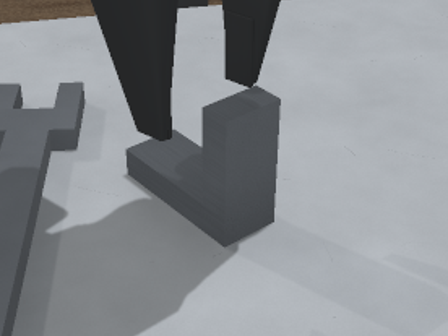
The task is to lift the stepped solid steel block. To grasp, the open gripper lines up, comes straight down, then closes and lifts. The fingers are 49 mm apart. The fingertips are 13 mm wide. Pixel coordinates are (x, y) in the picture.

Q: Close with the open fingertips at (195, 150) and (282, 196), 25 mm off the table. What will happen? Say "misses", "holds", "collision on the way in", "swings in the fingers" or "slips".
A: holds
